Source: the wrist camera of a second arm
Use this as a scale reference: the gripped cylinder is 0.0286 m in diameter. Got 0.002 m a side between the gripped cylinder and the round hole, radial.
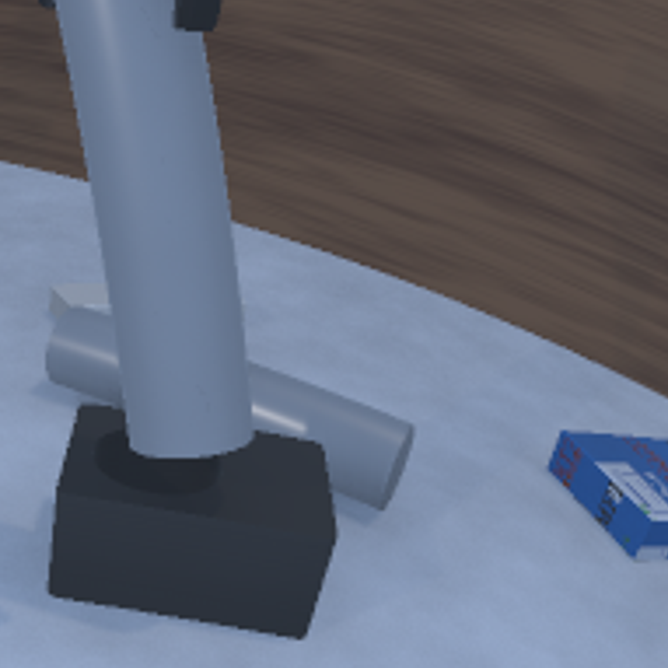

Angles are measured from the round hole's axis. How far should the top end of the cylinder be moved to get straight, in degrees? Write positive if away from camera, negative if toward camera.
-11°

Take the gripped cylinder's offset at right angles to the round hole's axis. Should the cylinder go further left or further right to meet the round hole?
left

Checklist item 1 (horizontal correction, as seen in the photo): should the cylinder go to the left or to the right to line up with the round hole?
Left

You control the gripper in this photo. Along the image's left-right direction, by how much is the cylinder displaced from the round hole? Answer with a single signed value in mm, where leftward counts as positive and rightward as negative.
-7.3 mm

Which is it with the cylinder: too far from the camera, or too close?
Too close to the camera, 13.2 mm.

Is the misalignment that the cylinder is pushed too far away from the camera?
No

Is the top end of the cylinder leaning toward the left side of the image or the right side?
Left side

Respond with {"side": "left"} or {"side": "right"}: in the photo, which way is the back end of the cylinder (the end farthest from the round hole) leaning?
{"side": "left"}

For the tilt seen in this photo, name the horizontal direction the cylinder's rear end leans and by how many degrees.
Left, 15°
